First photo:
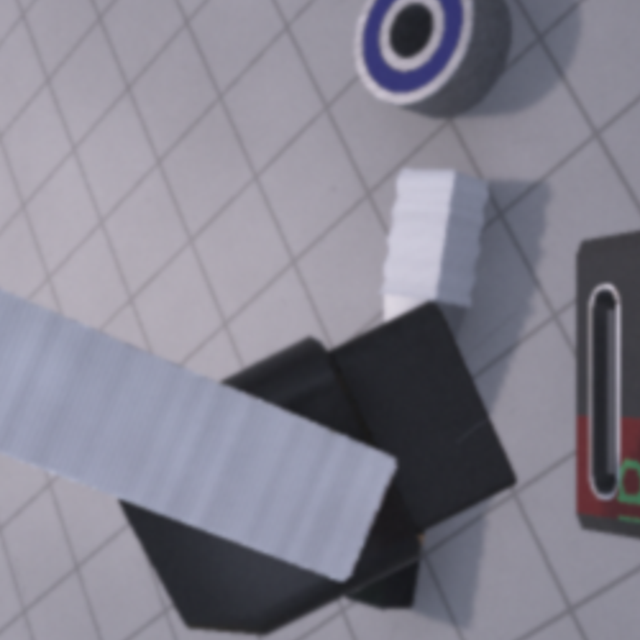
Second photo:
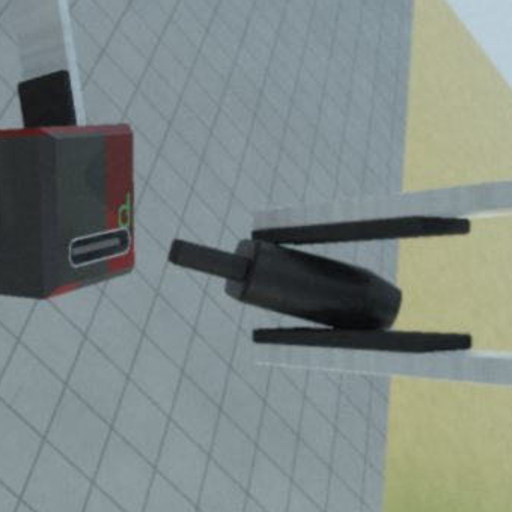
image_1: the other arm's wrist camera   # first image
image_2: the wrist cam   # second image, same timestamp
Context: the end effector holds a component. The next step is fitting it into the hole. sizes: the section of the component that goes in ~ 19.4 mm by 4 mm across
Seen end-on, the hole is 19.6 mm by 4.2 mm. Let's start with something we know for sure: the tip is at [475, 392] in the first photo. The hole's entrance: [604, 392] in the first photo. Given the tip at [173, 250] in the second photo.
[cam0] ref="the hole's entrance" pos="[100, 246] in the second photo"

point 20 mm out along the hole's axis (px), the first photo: [412, 392]
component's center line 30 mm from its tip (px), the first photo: [182, 540]
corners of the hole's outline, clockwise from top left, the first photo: [592, 290], [617, 287], [617, 497], [592, 493]
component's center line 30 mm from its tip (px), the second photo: [362, 300]
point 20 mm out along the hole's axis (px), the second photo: [210, 252]
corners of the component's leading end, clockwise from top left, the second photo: [173, 238], [181, 239], [173, 264], [166, 260]
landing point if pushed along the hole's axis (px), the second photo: [101, 246]
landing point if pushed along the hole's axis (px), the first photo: [604, 392]

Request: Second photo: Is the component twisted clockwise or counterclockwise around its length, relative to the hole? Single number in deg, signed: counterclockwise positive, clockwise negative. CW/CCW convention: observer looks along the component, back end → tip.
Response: -11

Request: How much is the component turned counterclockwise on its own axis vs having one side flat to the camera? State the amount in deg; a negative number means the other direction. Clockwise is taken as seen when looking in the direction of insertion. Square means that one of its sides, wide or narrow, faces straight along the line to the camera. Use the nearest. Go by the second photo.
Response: 0

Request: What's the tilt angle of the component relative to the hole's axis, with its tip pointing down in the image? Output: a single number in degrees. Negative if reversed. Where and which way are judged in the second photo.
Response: -12

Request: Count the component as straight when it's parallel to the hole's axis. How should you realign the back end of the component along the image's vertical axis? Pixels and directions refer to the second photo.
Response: Tilt it up

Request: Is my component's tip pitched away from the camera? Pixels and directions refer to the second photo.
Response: No.

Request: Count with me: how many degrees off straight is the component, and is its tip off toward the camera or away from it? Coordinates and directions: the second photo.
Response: 30 degrees, toward the camera.

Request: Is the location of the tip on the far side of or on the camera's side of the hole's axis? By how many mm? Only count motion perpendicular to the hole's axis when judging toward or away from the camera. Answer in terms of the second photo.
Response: 0.0 mm

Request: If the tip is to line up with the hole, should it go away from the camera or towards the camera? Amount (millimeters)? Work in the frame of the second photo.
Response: 0.0 mm

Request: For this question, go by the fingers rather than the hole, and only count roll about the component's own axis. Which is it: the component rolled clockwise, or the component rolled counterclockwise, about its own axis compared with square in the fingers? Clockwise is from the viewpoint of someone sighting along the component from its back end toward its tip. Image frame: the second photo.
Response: counterclockwise
